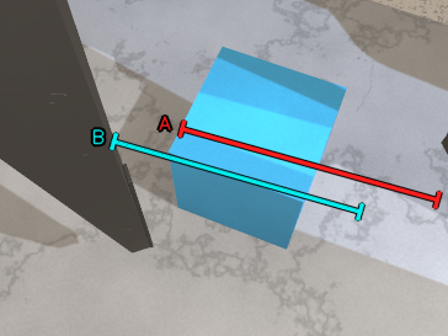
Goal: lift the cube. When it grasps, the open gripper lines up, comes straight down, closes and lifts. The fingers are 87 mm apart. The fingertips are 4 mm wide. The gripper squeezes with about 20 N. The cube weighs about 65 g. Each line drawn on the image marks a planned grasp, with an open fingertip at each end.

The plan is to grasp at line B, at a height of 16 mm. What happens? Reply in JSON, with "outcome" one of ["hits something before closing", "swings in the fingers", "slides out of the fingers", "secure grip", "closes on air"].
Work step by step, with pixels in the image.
Open fingertips: (113, 141) and (360, 211)
Way in: clear.
The fingers overlap it by 26 mm from their tips.
Width at the pads: 41 mm
Once gripped, the pads press on it about 5° from head-on.
Weight: about 65 g
Center of mass: (255, 152), 8 mm horizontally from the middle of where it's gripped
The pads can hold that.
Answer: {"outcome": "secure grip"}
